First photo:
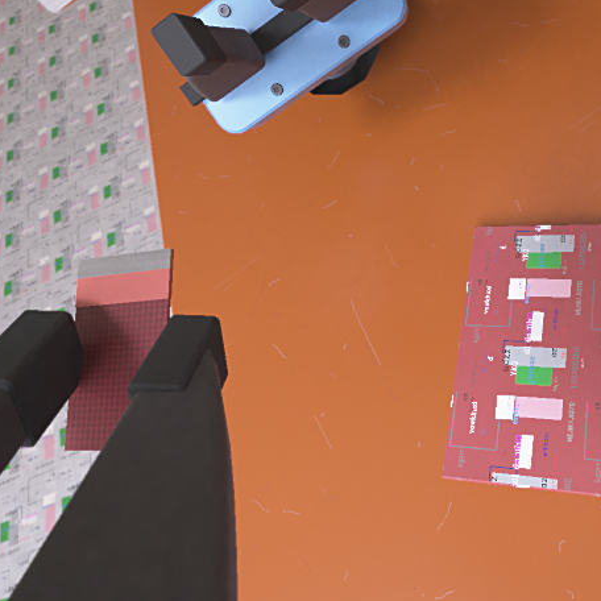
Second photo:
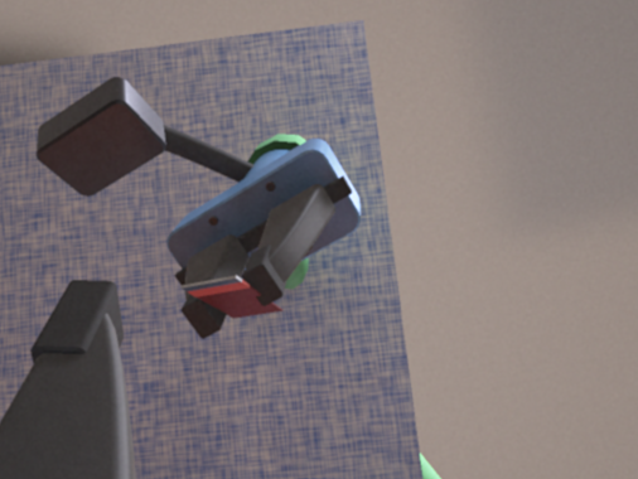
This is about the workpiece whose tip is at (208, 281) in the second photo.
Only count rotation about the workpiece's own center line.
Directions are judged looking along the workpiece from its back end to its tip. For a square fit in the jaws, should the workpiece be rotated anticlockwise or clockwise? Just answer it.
clockwise
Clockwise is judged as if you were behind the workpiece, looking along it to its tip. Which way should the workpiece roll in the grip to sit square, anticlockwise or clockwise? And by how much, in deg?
18.2° clockwise
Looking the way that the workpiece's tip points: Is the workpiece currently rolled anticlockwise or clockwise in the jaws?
anticlockwise
